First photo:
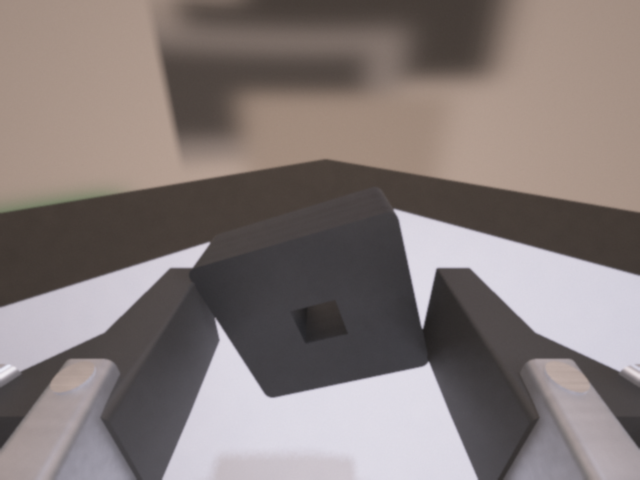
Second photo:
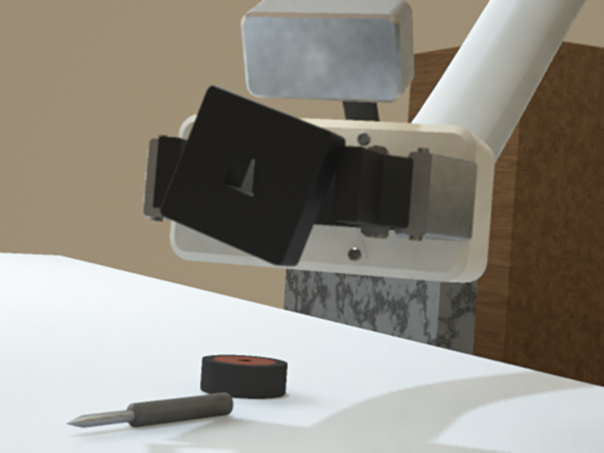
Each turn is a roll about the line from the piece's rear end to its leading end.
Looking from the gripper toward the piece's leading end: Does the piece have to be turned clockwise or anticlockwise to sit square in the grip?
Clockwise
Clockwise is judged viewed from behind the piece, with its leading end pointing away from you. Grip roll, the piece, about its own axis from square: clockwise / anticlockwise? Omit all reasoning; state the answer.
Anticlockwise
